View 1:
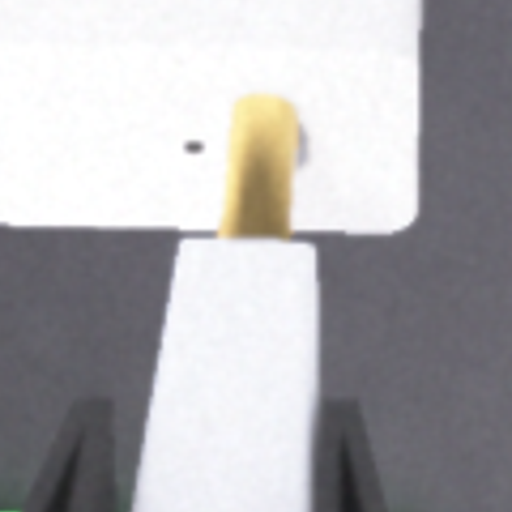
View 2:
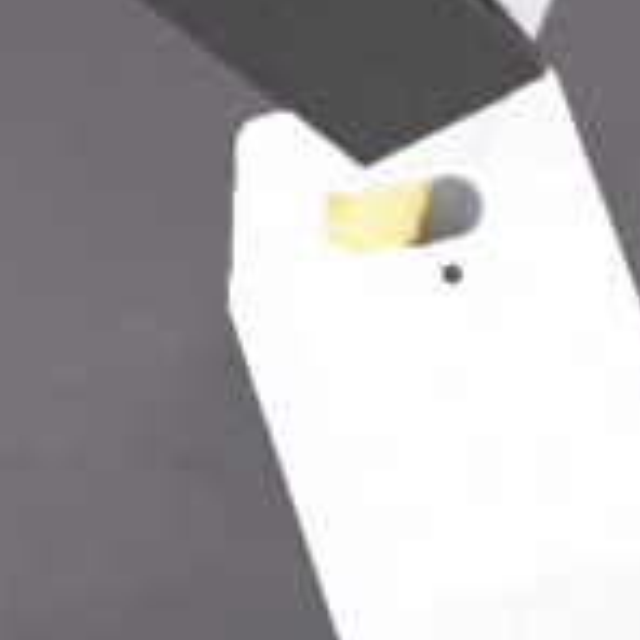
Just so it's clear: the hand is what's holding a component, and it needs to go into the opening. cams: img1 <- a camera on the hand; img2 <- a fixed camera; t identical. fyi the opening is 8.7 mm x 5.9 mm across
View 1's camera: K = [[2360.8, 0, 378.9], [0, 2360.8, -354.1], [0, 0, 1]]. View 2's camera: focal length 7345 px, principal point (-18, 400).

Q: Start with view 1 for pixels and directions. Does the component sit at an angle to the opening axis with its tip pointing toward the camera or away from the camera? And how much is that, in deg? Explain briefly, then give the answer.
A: If it were straight, the component would be seen about 57° from end-on
It's seen about 61° from end-on
Its rear end leans 61 - 57 = 4° away from the camera, so its tip points toward the camera
So: Toward, 4 degrees

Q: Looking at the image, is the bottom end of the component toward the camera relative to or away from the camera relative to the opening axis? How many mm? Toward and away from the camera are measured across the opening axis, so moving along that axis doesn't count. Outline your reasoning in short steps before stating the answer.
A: View 1: tip at (264, 117), opening at (270, 147)
View 2: tip at (370, 223), opening at (428, 209)
Let g be the gap along the axis, d the offset away from view 1's camera, and s the offset to the right in view 1
s ≈ -0.6 mm
In view 1 it looks -2.2 mm out along the axis: 0.84 g + 0.54 d = -2.2
In view 2 it looks -4.3 mm across the axis (right is positive): 0.96 d - 0.29 s = -4.3
Solving: g = 0.4 mm, d = -4.7 mm
So: Toward, 4.7 mm

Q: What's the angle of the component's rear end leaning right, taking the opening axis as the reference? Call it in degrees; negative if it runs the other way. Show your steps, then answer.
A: Tip at (264, 117)
30 mm back along its center line: (231, 503)
If it were straight, that would be at (236, 490)
The difference has a component of 4.5 px left
At about 14.58 px/mm, that's 4.5 / 14.58 = 0.3 mm
Its rear end leans asin(0.3 / 30) = 1° that way, so its tip points right
So: -1
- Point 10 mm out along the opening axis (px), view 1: (262, 260)
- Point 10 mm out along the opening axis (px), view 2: (435, 136)
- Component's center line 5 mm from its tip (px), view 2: (377, 187)
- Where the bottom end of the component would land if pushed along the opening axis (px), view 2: (370, 226)
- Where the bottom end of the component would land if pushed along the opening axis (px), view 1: (264, 113)
